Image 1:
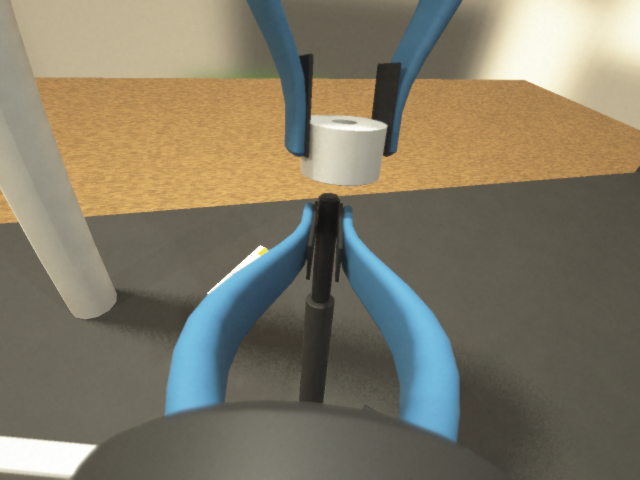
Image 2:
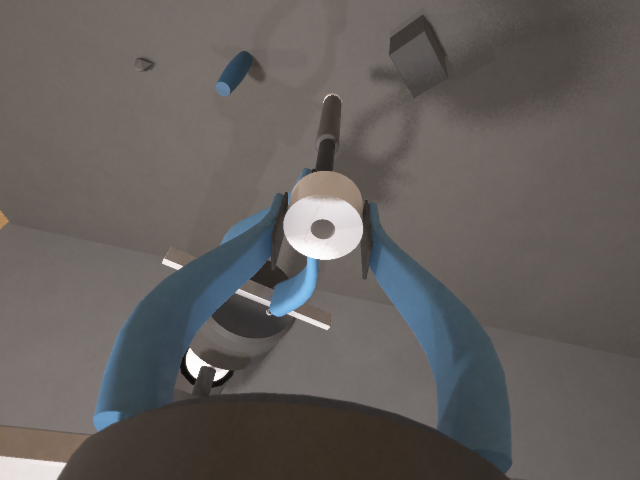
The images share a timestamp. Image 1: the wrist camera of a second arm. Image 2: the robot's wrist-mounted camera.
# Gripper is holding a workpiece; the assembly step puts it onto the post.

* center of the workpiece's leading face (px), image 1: (339, 172)
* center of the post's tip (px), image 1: (329, 195)
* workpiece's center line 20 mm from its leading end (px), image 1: (344, 125)
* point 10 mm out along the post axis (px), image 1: (331, 173)
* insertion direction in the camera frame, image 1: [-0.07, 0.89, 0.44]
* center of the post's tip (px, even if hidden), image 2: (321, 188)
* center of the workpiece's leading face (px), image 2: (326, 203)
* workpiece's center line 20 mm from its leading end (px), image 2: (323, 227)
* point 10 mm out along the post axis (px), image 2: (320, 197)
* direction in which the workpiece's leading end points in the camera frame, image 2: [0.08, -0.61, 0.79]
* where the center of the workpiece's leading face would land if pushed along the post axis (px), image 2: (327, 192)
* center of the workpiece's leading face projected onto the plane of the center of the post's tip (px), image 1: (337, 196)
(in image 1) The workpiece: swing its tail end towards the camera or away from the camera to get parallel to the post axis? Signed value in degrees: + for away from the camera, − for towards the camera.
2
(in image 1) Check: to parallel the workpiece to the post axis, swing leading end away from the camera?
no
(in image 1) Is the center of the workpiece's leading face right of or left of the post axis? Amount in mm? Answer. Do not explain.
right, 3.5 mm
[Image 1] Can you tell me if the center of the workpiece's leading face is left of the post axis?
no
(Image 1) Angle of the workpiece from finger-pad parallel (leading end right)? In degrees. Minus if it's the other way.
1
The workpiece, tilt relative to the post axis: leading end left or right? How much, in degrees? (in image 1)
0°
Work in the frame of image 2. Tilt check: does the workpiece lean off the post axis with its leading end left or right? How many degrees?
right, 1°
